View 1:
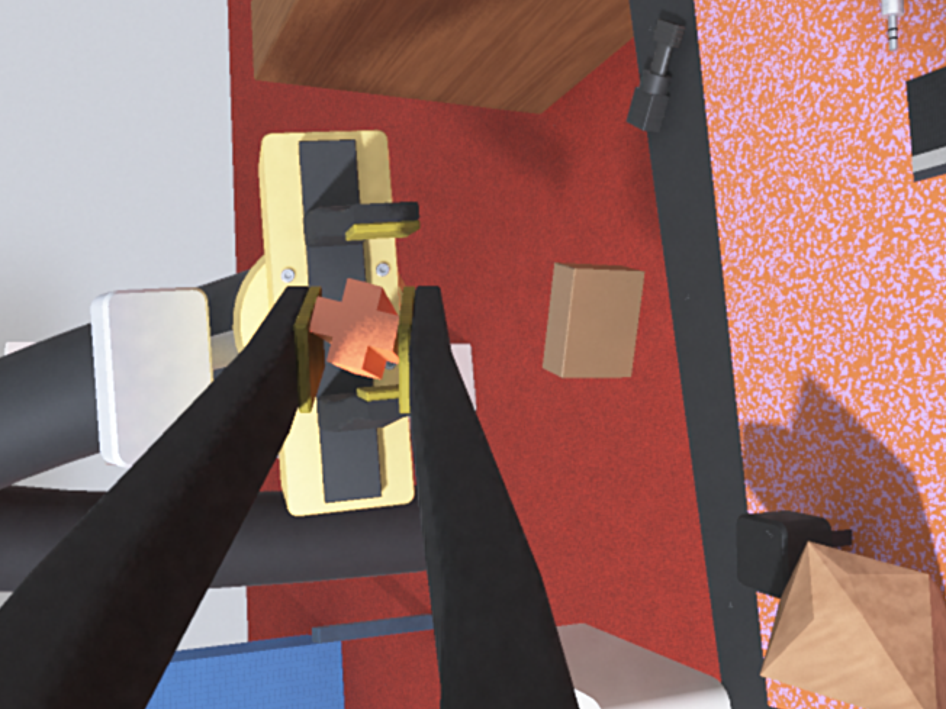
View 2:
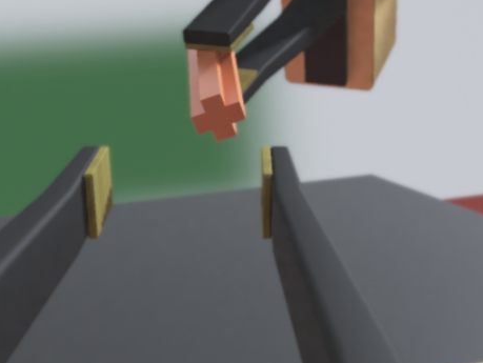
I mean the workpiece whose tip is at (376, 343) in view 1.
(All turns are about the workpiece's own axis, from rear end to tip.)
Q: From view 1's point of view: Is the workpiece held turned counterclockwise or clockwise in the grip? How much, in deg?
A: Clockwise, 14°
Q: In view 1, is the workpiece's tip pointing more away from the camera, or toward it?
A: Away
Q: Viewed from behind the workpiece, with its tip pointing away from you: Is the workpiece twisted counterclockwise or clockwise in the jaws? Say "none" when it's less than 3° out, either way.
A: Clockwise
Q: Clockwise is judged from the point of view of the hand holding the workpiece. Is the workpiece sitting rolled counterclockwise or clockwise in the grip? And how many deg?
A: Clockwise, 14°
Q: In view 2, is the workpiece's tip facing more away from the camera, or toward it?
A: Toward
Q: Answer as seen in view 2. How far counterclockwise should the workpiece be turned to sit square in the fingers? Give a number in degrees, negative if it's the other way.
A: -14
